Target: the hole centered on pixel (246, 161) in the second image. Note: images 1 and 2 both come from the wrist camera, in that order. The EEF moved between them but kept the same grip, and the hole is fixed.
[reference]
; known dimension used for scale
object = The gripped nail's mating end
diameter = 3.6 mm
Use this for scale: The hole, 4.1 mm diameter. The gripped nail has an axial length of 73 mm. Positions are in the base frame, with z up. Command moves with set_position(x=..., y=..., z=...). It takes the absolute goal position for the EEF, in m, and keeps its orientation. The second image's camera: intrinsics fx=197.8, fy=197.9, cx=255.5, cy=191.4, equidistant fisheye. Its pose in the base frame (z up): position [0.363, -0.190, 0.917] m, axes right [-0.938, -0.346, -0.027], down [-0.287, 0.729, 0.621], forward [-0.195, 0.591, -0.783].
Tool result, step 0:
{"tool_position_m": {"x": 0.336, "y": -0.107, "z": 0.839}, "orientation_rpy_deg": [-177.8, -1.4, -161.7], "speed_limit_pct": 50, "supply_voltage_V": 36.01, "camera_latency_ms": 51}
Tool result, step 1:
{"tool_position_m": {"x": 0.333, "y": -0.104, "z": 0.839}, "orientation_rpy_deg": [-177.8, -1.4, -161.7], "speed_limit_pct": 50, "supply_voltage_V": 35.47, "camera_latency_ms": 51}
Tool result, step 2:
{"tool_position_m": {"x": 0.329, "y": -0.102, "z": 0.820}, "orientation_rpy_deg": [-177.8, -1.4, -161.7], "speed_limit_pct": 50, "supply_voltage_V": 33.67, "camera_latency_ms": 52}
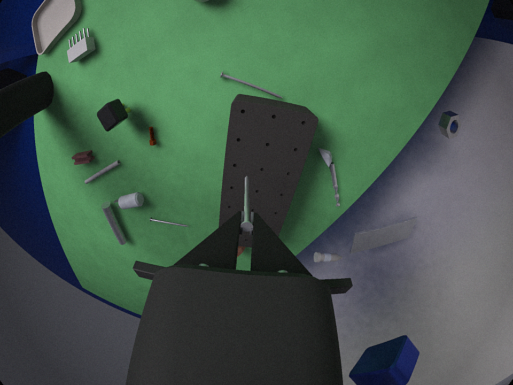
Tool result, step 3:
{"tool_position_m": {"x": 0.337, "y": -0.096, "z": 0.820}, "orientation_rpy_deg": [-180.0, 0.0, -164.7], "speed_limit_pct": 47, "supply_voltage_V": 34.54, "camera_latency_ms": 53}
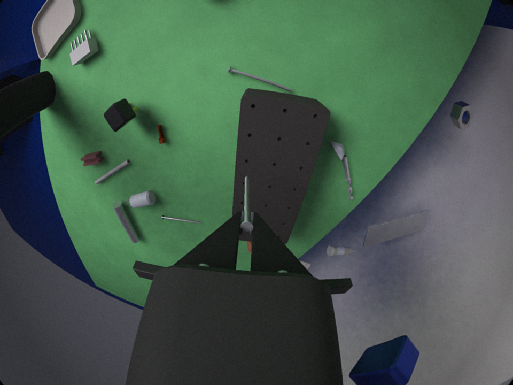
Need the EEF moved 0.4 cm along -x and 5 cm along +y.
set_position(x=0.333, y=-0.046, z=0.820)

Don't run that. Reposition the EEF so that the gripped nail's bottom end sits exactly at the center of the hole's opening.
set_position(x=0.339, y=-0.096, z=0.793)

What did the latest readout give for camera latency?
53 ms
